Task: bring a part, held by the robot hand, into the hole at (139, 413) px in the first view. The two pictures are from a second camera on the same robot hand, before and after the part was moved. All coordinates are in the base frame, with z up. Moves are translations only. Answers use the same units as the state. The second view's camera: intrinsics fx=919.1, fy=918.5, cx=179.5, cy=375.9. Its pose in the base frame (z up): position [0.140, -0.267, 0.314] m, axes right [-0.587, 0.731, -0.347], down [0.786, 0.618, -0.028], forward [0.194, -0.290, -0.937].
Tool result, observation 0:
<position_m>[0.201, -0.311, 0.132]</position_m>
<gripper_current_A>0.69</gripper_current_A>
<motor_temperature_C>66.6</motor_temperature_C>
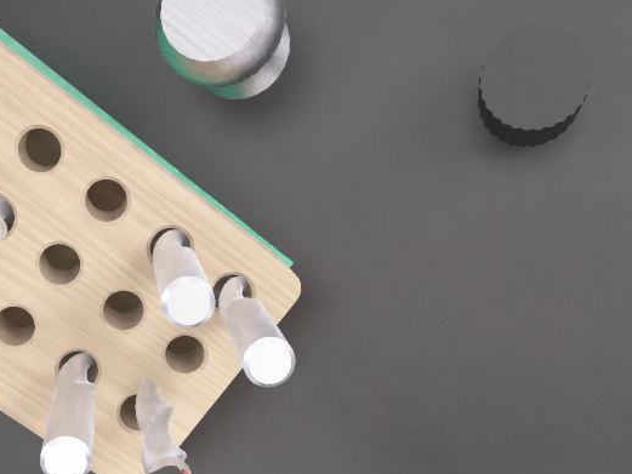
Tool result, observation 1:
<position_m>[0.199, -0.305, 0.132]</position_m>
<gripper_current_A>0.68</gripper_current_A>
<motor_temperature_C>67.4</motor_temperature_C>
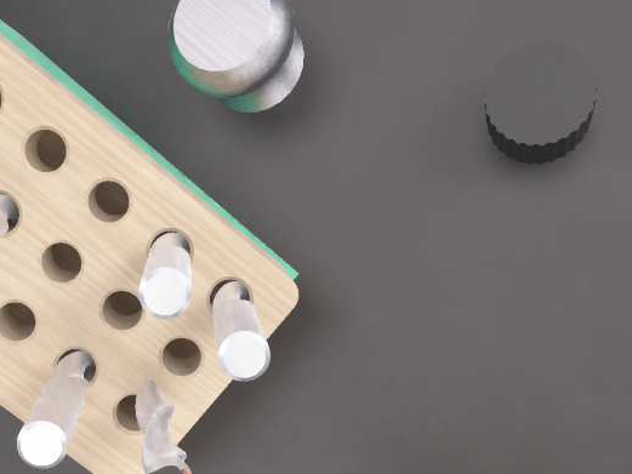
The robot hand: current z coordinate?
0.132

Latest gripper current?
0.68 A

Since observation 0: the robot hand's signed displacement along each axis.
[-0.002, 0.006, 0.000]
